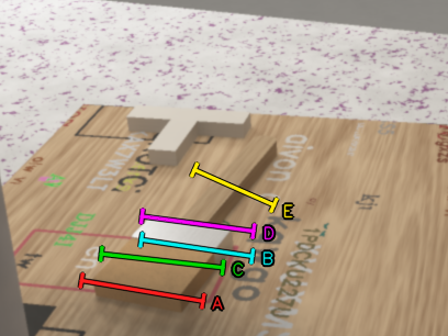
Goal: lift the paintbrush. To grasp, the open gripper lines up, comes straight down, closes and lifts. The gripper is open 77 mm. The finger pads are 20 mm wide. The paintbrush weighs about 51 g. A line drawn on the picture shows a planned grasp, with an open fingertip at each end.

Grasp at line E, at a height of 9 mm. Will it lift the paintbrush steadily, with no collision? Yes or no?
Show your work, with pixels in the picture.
Open fingertips: [194, 169] and [273, 205]
Way in: clear.
The fingers overlap it by 3 mm from their tips.
Width at the pads: 26 mm
Once gripped, the pads press on it head-on.
Weight: about 51 g
Center of mass: [194, 228], 52 mm horizontally from the middle of where it's gripped
The pads can hold that.
Answer: Yes
